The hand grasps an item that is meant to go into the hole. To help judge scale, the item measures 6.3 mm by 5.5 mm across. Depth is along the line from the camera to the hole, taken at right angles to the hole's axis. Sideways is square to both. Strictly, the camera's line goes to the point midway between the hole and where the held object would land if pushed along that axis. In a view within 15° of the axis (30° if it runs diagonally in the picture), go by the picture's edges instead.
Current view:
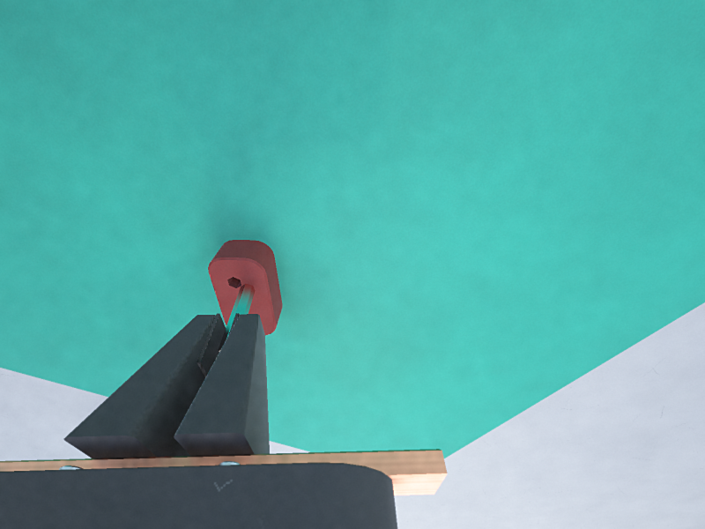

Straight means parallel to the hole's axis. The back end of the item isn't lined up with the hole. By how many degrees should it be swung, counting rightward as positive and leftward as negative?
-5°

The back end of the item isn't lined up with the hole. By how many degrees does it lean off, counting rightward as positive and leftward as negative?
+5°

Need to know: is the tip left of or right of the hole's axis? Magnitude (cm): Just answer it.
right, 0.62 cm

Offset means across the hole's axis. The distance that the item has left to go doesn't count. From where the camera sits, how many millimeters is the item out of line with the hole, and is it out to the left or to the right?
6.2 mm, to the right

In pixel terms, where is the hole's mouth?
[234, 282]

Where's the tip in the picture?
[248, 288]

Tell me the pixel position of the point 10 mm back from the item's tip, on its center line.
[242, 304]

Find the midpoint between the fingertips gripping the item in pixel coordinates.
[232, 324]

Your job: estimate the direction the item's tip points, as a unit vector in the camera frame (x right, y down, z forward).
[-0.03, -0.64, 0.76]

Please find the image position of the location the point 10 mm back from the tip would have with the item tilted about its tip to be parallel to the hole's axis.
[240, 303]

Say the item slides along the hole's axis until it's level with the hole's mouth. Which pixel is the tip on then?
[249, 285]
